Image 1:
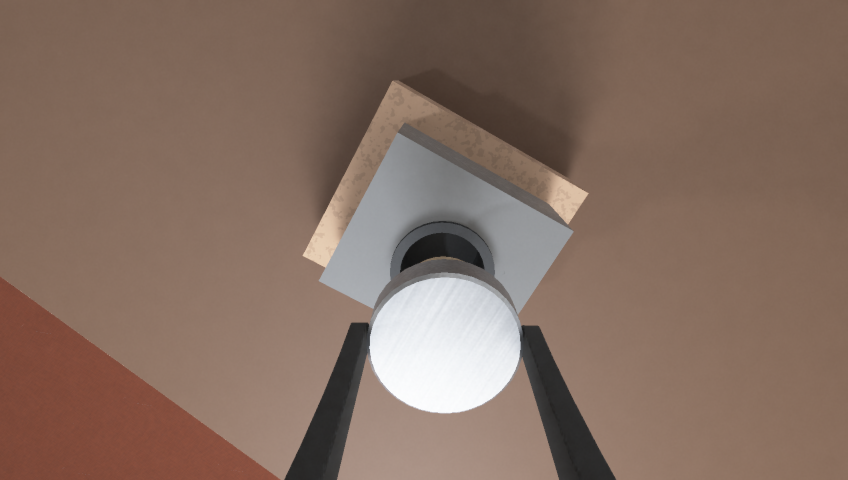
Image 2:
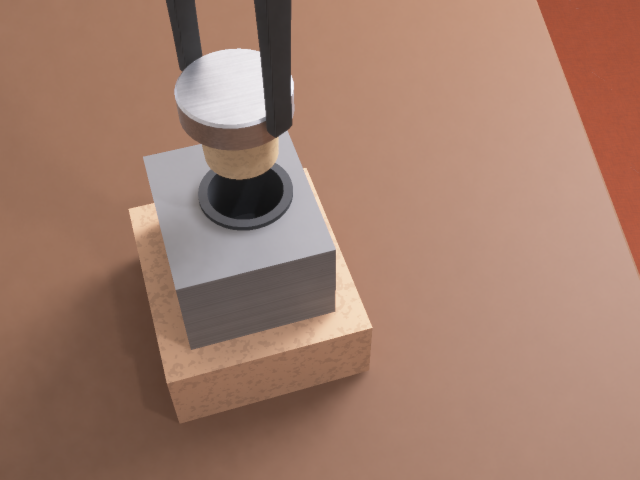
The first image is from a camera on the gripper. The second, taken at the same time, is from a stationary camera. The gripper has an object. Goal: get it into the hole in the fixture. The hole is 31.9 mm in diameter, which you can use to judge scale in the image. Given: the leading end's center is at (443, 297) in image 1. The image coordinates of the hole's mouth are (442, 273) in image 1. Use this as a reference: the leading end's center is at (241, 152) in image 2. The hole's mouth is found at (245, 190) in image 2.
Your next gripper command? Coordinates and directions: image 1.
It's lined up and straight, so guide it straight in.
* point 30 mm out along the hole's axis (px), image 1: (443, 306)
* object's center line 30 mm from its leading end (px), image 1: (444, 339)
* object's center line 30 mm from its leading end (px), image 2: (235, 94)
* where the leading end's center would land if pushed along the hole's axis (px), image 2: (246, 189)
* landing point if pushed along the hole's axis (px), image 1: (442, 274)
